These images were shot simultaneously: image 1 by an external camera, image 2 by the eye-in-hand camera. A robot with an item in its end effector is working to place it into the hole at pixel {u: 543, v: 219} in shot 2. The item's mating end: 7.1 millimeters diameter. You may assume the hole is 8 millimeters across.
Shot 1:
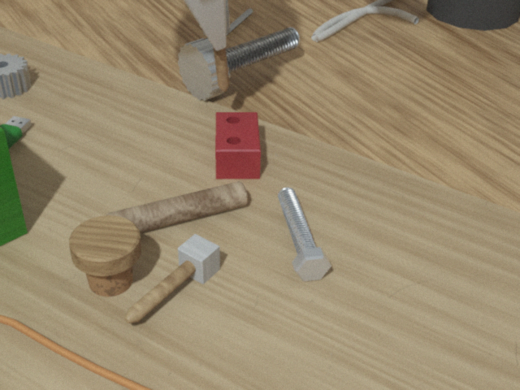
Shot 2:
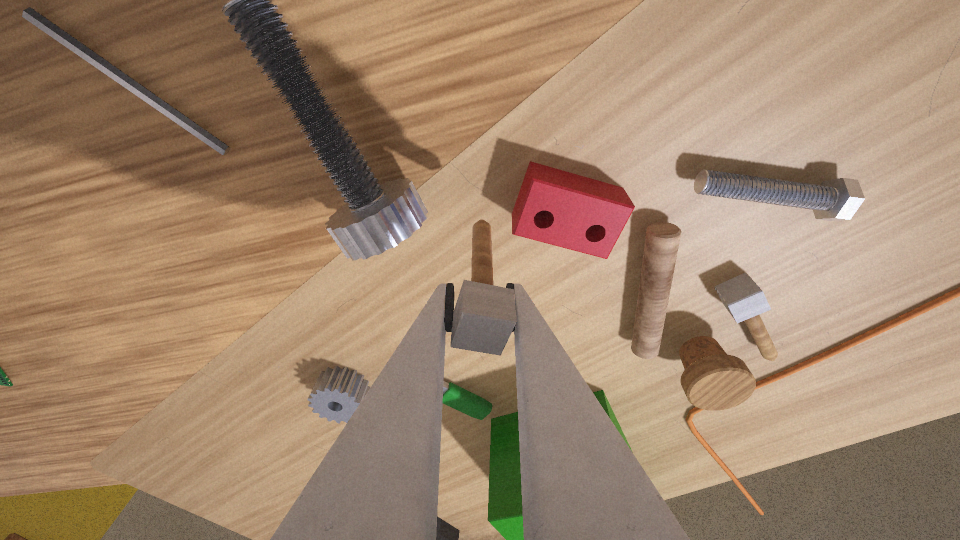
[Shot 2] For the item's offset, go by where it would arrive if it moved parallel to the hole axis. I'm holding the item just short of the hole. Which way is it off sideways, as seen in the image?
Left.
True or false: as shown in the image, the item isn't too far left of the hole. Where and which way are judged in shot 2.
False
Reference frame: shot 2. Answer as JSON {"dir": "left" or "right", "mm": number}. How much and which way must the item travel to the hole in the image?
{"dir": "right", "mm": 24.1}
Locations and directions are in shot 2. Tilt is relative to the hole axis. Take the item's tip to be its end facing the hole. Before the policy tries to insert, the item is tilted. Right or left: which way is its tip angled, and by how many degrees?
Left, 2.5 degrees
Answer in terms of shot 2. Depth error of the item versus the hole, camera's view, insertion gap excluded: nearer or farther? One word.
nearer
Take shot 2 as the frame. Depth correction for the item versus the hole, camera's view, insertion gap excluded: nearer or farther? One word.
farther
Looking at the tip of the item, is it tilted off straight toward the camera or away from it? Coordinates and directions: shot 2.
Toward
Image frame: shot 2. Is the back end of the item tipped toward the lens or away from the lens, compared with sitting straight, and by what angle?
Away from the lens, 6.8°
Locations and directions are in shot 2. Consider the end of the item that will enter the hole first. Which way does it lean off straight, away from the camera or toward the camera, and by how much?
Toward the camera, 6.8°
